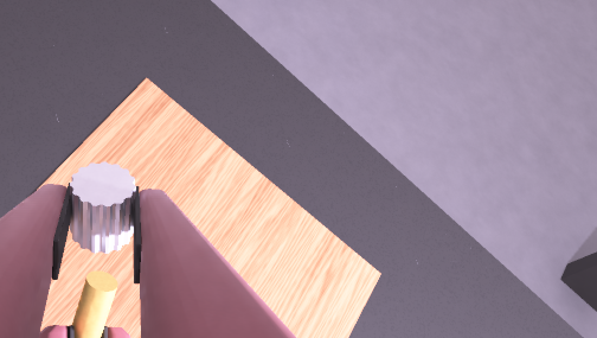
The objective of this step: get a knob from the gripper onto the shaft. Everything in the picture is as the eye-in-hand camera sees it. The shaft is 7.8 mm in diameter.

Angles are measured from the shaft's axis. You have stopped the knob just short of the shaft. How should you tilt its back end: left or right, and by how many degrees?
Right, 10.6°

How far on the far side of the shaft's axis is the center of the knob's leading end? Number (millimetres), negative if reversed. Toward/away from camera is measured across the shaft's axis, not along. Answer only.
-1.6

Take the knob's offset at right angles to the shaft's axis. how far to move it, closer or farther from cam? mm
farther, 1.6 mm

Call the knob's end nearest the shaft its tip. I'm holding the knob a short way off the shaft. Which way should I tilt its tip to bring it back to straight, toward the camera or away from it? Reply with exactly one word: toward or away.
toward

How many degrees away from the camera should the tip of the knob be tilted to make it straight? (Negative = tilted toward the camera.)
-15.2°

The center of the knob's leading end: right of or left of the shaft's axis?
left

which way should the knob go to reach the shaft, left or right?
right

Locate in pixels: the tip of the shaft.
(102, 280)

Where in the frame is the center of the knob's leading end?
(101, 230)

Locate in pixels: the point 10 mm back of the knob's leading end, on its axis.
(102, 198)

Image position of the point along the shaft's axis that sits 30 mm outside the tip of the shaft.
(135, 175)

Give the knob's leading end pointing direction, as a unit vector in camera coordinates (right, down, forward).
[-0.03, 0.80, 0.59]

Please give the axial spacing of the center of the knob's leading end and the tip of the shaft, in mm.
14.5

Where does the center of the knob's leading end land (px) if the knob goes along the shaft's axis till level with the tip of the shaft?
(86, 279)
